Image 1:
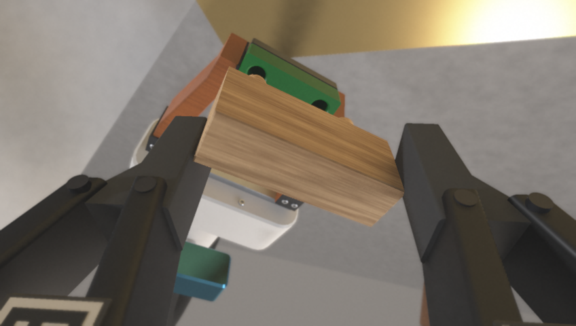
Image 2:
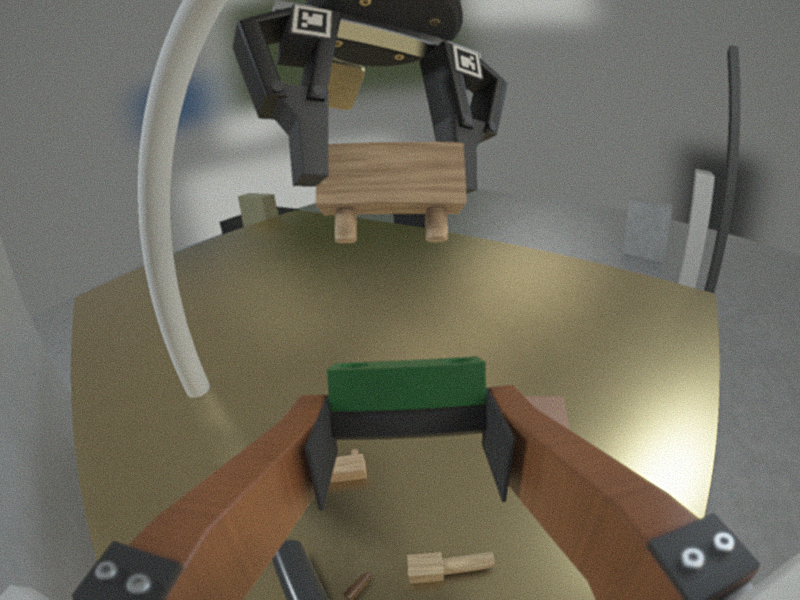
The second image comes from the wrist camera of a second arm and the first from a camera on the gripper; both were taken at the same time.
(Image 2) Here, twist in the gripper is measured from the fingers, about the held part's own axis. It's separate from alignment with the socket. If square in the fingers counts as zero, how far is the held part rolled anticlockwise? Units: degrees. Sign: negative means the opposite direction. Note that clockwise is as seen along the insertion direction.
-28
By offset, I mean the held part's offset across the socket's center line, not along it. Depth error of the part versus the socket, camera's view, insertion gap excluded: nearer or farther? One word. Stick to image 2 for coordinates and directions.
farther
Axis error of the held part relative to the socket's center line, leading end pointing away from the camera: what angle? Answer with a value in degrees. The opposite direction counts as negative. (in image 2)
1
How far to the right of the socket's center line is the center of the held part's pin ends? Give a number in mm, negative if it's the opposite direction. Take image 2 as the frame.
-3
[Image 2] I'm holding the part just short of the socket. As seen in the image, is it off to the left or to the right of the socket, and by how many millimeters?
To the left, 3 mm
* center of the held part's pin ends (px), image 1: (300, 106)
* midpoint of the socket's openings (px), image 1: (288, 92)
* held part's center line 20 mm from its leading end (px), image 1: (302, 138)
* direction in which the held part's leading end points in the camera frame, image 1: [0.00, -0.63, 0.78]
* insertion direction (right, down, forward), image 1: [0.02, -0.61, 0.79]
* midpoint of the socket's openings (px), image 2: (406, 363)
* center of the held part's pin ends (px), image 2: (391, 240)
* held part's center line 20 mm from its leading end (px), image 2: (390, 191)
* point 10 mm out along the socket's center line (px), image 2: (404, 334)
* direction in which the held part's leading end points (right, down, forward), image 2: [0.01, 1.00, -0.01]
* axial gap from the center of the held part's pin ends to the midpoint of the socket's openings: 45 mm
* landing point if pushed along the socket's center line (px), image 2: (396, 357)
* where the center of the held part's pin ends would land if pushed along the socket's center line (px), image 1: (299, 60)
